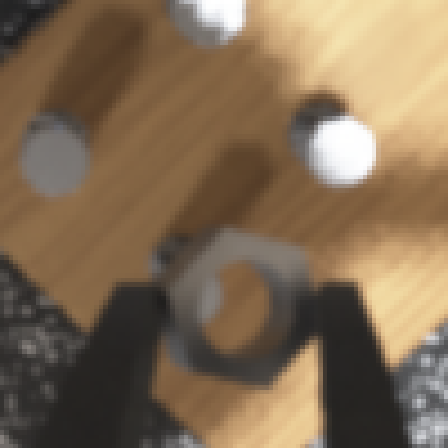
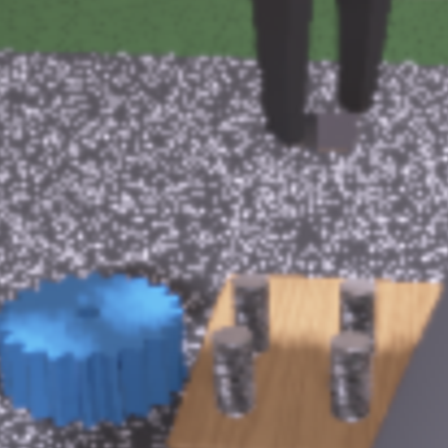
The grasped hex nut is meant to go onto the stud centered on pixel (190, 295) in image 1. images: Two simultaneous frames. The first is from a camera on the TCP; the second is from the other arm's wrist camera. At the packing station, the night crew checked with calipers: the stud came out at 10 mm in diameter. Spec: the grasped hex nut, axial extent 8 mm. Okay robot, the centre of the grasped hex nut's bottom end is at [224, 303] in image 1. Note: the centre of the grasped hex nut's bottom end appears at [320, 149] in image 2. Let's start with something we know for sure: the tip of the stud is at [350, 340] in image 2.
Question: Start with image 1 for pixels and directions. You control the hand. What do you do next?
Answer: Swing the grasped hex nut's rear end 14 deg left and 7 deg away from the camera, pivoting on its leading end. Shift the grasped hex nut 3.8 mm left and 10.5 mm away from the camera. Then push it straight on.
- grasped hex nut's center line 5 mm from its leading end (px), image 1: [237, 307]
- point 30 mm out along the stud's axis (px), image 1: [211, 360]
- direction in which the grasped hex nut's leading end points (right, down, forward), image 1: [-0.30, -0.09, 0.95]
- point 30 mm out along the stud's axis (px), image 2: [352, 218]
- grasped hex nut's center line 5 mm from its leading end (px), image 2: [321, 127]
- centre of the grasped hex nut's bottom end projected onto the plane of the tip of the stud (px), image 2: [318, 323]
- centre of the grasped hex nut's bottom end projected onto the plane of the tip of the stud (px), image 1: [190, 221]
